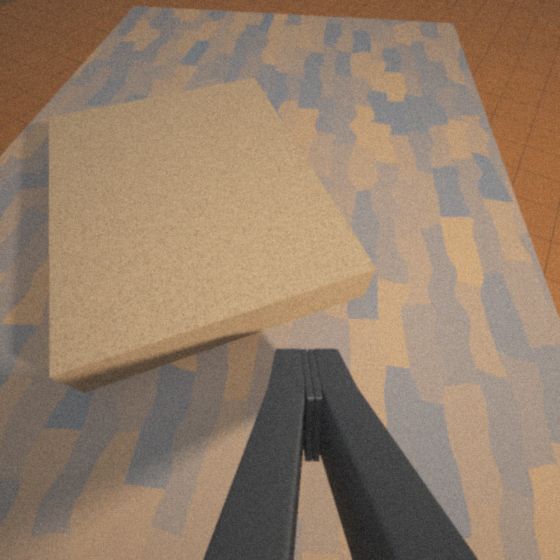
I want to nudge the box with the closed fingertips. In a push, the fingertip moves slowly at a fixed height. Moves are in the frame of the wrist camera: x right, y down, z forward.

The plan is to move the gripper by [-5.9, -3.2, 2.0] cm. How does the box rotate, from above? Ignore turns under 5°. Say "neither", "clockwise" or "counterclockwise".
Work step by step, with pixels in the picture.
The push goes from [306, 375] to [169, 290].
In the picture, it goes mostly left.
The center of mass is at [190, 197]. Projected to the push's height, it's at [188, 192].
The push's line passes below the center of mass.
Pushing left, below the center of mass, turns it clockwise.
Answer: clockwise
